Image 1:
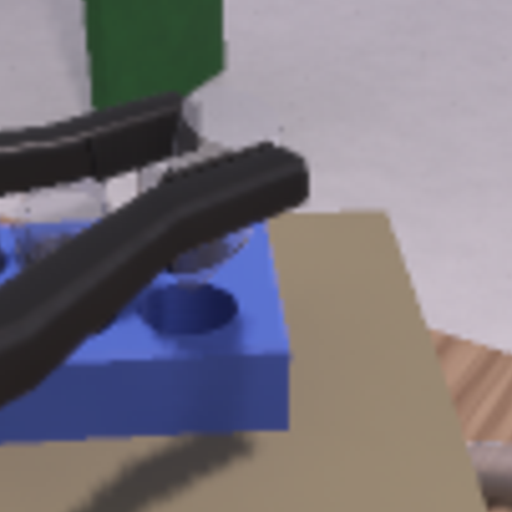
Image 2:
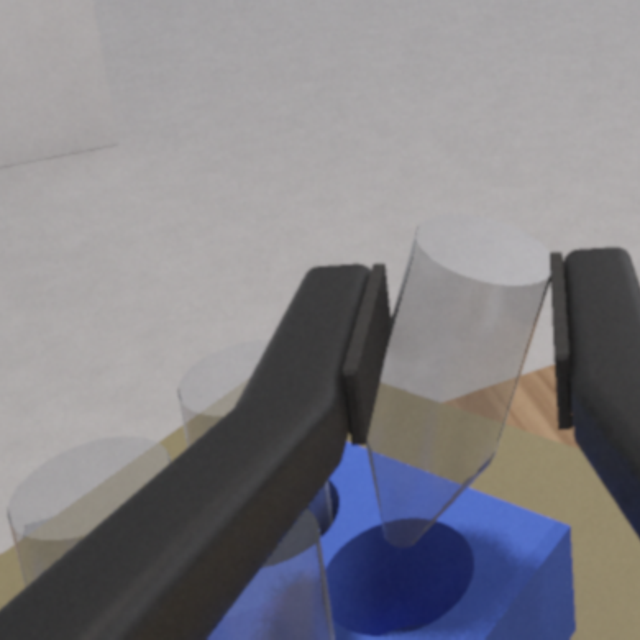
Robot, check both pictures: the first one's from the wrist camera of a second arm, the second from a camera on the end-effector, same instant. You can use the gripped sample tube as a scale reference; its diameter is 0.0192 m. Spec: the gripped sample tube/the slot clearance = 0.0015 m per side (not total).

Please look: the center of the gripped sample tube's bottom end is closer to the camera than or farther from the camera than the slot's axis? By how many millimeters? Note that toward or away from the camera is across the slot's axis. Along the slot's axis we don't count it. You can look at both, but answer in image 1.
0.9 mm closer

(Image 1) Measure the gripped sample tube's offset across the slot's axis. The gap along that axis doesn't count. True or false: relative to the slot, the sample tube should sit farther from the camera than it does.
True

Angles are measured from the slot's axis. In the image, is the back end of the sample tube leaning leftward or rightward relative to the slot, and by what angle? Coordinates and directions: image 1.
Rightward, 12.3°

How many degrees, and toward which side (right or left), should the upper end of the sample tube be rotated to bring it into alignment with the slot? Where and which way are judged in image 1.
12.3° to the left

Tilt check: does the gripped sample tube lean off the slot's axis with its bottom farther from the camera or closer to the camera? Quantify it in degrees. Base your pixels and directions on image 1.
14.7 degrees farther

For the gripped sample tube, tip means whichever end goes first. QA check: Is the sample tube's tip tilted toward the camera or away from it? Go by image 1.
The tip is tilted 14.7° away from the camera.
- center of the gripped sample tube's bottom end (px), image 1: [188, 283]
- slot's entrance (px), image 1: [187, 307]
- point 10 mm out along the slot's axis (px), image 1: [186, 268]
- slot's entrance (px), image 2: [398, 573]
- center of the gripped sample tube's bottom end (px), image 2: [400, 535]
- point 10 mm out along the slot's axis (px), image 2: [391, 516]
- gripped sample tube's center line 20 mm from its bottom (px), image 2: [435, 416]
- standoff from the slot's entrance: 6.9 mm
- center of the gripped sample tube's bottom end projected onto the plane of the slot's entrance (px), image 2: [404, 573]
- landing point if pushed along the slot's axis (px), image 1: [189, 310]

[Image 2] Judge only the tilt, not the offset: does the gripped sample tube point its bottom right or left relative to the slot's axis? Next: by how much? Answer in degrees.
19.0 degrees left

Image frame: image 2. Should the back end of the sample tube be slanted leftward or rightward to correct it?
It should be slanted leftward.
